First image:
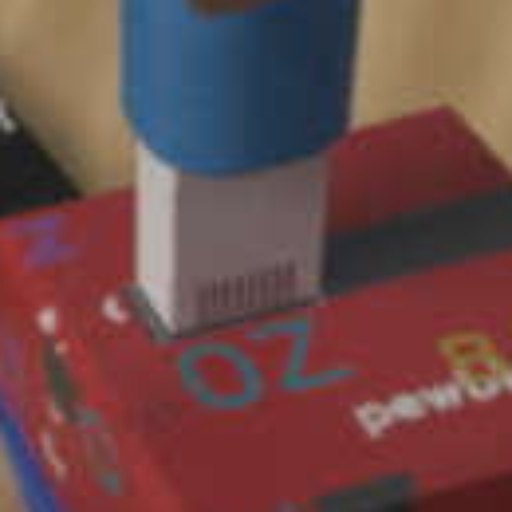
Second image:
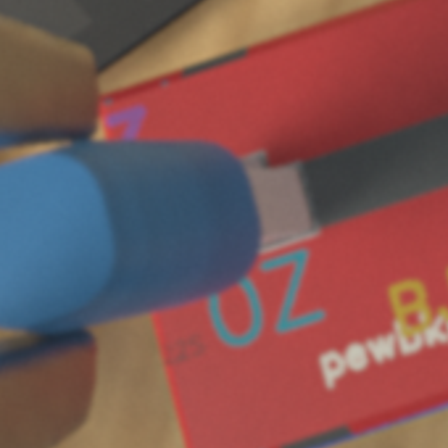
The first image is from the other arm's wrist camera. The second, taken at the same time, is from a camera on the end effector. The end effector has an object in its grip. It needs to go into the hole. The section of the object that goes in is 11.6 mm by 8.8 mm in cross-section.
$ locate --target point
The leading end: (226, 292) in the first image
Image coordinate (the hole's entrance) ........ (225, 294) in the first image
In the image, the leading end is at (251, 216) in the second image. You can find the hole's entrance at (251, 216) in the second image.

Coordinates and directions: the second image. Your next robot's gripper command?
It's lined up and straight, so guide it straight in.
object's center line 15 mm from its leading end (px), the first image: (234, 116)
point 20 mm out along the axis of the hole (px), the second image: (156, 225)
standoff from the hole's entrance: 0 mm
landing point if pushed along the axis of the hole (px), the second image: (252, 216)
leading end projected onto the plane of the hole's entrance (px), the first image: (226, 294)
